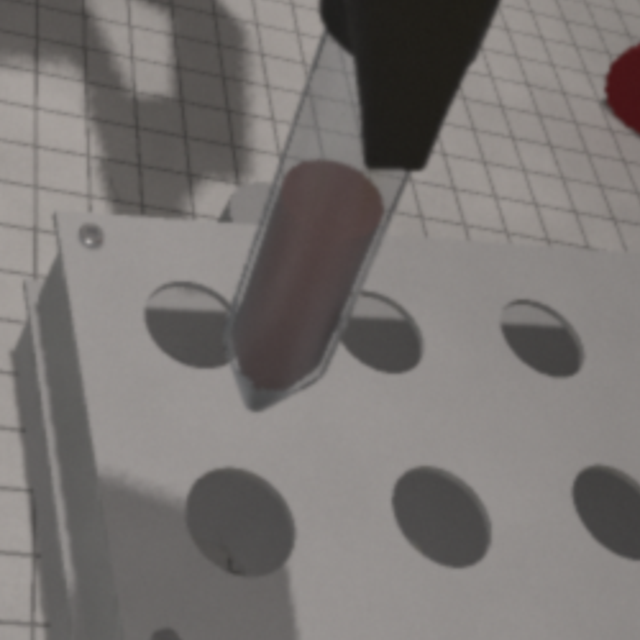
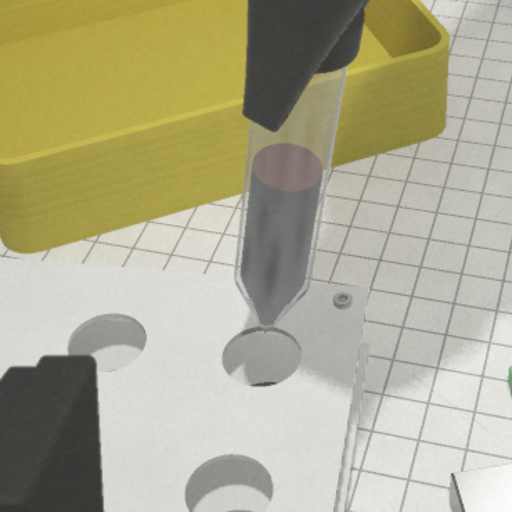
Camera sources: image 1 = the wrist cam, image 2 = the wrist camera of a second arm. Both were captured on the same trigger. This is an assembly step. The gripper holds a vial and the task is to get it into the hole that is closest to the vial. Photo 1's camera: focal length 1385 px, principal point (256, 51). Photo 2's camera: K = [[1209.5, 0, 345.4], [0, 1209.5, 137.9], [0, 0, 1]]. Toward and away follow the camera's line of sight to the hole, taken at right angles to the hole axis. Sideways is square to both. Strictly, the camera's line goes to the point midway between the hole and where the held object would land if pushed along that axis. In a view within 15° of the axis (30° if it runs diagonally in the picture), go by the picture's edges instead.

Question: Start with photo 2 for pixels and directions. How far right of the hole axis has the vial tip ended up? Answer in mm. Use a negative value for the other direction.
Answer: 1.6
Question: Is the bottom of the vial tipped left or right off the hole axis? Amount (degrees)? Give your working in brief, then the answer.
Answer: Bottom at (266, 322)
50 mm back along its center line: (291, 139)
If it were straight, that would be at (249, 130)
The difference has a component of 40.5 px right
At about 5.59 px/mm, that's 40.5 / 5.59 = 7.2 mm
Its back end leans asin(7.2 / 50) = 8° that way, so its bottom points left
So: 8° left
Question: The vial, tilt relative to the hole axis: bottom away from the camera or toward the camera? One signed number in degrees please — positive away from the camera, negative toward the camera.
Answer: 3
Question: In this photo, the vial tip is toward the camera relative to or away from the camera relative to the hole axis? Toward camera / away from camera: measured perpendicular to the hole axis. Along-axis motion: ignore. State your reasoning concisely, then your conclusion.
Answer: Photo 2: bottom at (266, 322), hole at (261, 355)
Photo 1: bottom at (255, 401), hole at (240, 520)
Let g be the gap along the axis, d the offset away from photo 2's camera, and s the offset to the right in photo 2
s ≈ 1.6 mm
In photo 2 it looks 6.7 mm out along the axis: 0.66 g + 0.75 d = 6.7
In photo 1 it looks 14.2 mm out along the axis: 0.6 g - 0.42 d - 0.68 s = 14.2
Solving: g = 19.6 mm, d = -8.3 mm
So: Toward
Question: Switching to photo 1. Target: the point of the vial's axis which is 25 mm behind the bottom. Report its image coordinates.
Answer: (297, 291)
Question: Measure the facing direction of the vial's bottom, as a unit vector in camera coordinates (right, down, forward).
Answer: [-0.22, 0.74, 0.64]
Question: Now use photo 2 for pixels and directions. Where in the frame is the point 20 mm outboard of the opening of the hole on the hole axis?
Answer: (255, 292)
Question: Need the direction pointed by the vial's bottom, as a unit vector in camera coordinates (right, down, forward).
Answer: [-0.13, 0.75, 0.65]
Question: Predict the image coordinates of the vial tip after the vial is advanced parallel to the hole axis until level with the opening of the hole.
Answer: (271, 384)
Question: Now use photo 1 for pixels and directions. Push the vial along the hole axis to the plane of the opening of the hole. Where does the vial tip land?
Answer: (208, 473)
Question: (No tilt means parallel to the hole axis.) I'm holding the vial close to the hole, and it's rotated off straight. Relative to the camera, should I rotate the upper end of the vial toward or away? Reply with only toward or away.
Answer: away
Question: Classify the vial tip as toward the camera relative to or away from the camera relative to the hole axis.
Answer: Away
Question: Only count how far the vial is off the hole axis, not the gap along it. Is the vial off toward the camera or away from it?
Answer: away
